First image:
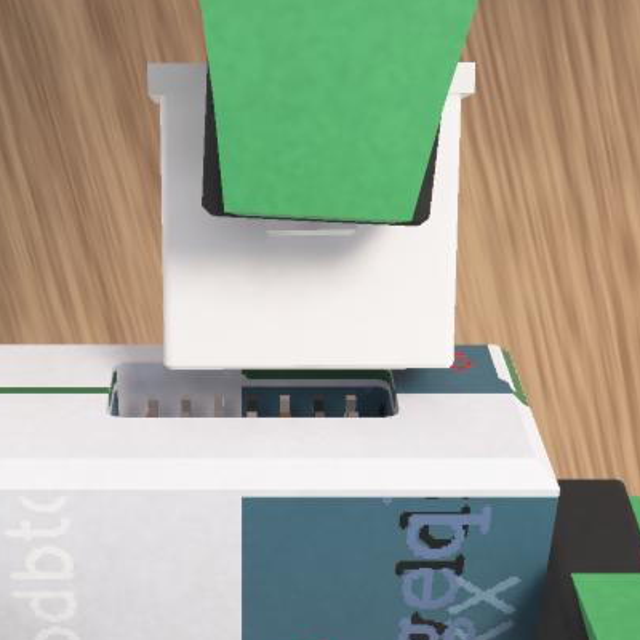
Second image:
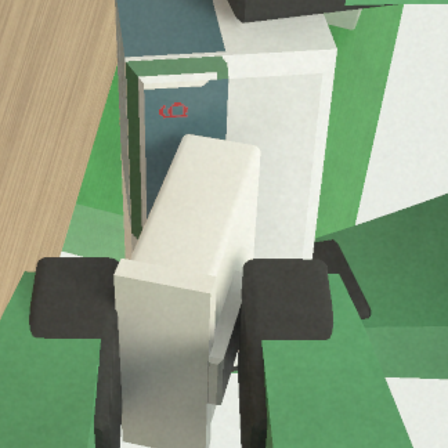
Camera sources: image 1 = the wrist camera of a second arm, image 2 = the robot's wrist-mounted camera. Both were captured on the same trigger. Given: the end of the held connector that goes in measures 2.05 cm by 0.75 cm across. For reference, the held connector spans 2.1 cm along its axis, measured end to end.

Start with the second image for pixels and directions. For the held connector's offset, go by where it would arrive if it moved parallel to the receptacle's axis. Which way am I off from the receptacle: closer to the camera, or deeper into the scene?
Closer to the camera.
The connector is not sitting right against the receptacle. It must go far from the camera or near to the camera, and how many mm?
Far from the camera, by 3.9 mm.
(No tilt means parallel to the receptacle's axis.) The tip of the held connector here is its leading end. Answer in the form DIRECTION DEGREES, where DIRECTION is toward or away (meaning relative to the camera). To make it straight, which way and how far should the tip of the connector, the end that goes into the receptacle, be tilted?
toward 3.7
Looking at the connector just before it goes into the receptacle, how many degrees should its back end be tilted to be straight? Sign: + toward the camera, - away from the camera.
-3.7°
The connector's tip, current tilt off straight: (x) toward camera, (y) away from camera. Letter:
y
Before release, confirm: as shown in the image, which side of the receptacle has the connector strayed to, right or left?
Right
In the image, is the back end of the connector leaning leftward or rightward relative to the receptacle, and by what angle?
Leftward, 21.2°
